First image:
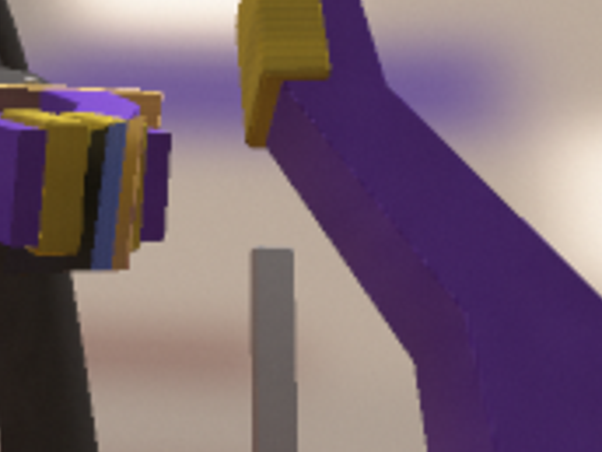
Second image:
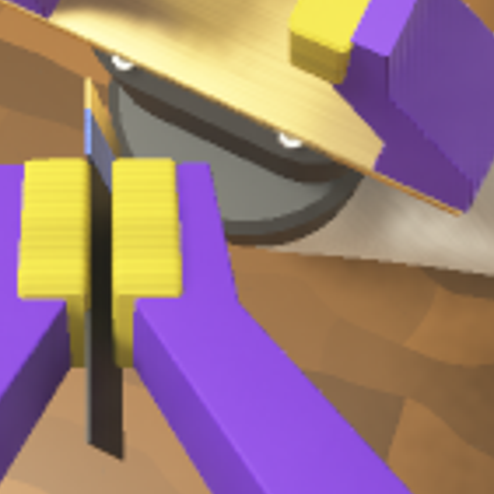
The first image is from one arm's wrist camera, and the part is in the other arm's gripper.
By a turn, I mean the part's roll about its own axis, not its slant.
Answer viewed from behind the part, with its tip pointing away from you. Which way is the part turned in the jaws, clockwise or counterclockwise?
Counterclockwise

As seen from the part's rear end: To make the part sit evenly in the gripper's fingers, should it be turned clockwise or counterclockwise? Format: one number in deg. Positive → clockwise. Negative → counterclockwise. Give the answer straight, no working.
11

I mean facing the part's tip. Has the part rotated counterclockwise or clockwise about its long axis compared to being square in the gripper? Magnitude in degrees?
11 deg clockwise
